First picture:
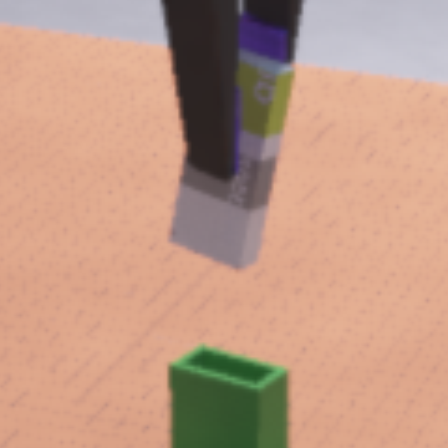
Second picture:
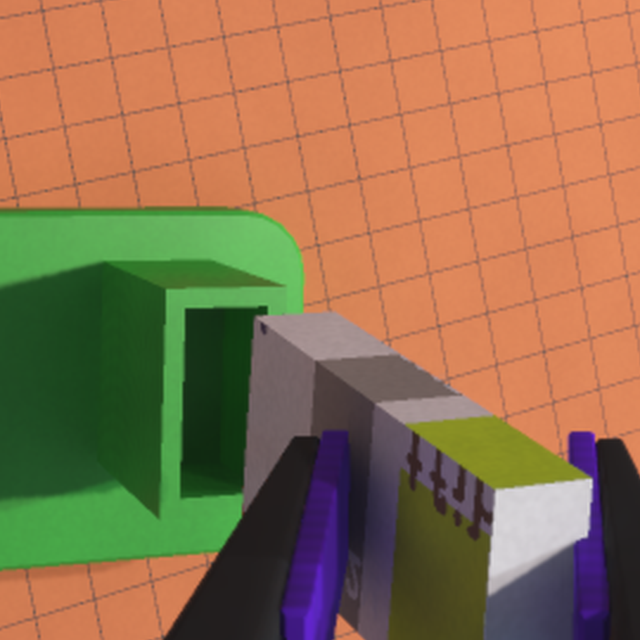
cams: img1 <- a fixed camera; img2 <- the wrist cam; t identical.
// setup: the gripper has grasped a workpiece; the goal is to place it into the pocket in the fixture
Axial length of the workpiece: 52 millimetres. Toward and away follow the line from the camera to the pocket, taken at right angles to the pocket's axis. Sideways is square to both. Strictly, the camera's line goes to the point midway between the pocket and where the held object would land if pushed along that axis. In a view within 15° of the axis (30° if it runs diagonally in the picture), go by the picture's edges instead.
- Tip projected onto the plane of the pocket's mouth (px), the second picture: [209, 369]
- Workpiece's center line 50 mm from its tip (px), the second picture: [524, 605]
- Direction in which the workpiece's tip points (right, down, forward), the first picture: [-0.23, 0.90, 0.37]
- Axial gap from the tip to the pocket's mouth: 31.1 mm
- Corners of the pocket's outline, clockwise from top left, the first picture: [181, 363], [203, 349], [277, 369], [256, 384]
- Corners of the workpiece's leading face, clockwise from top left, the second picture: [254, 316], [334, 311], [321, 507], [241, 516]
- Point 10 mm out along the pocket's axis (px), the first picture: [229, 330]
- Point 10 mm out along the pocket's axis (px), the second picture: [248, 415]
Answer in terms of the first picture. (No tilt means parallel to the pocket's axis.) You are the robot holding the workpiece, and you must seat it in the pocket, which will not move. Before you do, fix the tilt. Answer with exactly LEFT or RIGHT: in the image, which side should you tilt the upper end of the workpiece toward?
LEFT
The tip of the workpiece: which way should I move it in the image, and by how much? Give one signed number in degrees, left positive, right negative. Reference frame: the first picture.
-10°
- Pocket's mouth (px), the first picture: [229, 366]
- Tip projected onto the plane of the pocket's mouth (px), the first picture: [212, 365]
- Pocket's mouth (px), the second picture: [224, 401]
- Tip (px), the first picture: [212, 252]
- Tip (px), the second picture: [288, 413]
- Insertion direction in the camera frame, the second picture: [-0.42, 0.02, 0.91]
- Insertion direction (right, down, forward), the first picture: [-0.06, 0.92, 0.40]
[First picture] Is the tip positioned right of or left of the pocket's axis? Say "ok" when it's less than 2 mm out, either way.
Left
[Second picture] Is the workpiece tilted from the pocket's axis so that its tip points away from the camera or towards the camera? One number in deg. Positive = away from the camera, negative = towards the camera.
-9
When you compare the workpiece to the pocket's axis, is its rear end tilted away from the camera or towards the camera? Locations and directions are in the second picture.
Away
